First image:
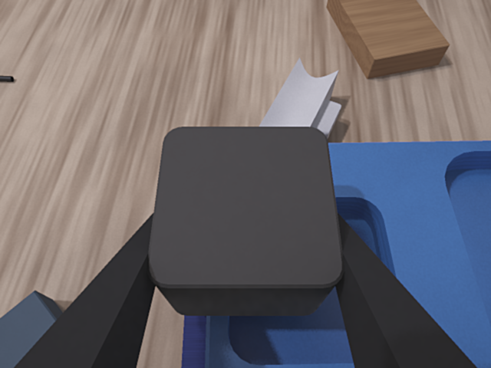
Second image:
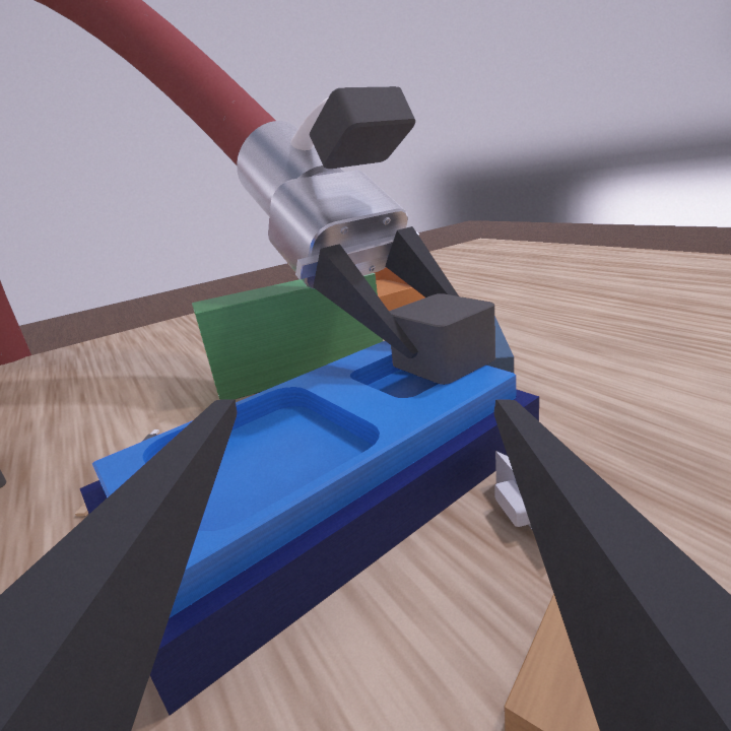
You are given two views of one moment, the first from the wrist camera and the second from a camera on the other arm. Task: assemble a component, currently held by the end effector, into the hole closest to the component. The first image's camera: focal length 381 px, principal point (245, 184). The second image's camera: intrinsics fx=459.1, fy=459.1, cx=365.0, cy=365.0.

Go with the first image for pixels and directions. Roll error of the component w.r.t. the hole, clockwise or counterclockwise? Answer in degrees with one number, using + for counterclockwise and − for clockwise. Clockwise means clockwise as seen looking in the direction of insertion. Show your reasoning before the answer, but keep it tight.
Across its lower end, its midline runs from (178, 244) to (312, 244)
Matched to the hole, that would run from (178, 245) to (312, 242)
So it's rolled about 1° clockwise
Final answer: -1
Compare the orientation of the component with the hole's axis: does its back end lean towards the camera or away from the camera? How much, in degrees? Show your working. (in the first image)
Lower end at (245, 244)
30 mm back along its center line: (245, 204)
If it were straight, that would be at (245, 204)
The difference has a component of 0.0 px towards the camera
At about 3.39 px/mm, that's 0.0 / 3.39 = 0.0 mm
Its back end leans asin(0.0 / 30) = 0° that way
Final answer: 0°
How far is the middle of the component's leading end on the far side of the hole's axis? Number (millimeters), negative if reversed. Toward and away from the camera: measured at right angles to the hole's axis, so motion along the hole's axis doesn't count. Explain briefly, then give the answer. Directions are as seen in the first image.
The first image: lower end at (245, 244), hole at (311, 271)
The second image: lower end at (443, 362), hole at (406, 370)
Let g be the gap along the axis, d the offset away from the first image's camera, and s the offset to the right in the first image
s ≈ -23.0 mm
In the first image it looks -2.6 mm out along the axis: 0.33 g + 0.91 d + 0.26 s = -2.6
In the second image it looks 2.9 mm out along the axis: 0.91 g - 0.37 d - 0.18 s = 2.9
Solving: g = 0.1 mm, d = 3.7 mm
Final answer: 3.7
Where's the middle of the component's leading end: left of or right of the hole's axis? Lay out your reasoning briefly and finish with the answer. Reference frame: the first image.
Lower end at (245, 244), hole at (311, 271)
Gap along the axis ≈ 0.2 mm
Pushed straight in, it lands at (245, 244)
Its miss has a component of 70.6 px left
Scale that way ≈ 3.07 px/mm
Offset = 70.6 / 3.07 = 23.0 mm
Final answer: left
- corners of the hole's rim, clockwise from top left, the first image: (228, 199), (378, 196), (414, 361), (227, 365)
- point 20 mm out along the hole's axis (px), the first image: (322, 250)
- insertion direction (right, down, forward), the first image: [0.00, 0.49, 0.87]
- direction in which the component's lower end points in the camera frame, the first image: [0.00, 0.49, 0.87]
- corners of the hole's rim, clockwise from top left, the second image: (343, 375), (408, 347), (472, 366), (405, 401)
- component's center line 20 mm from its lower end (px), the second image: (441, 331)
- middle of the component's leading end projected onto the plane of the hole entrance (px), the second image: (443, 362)
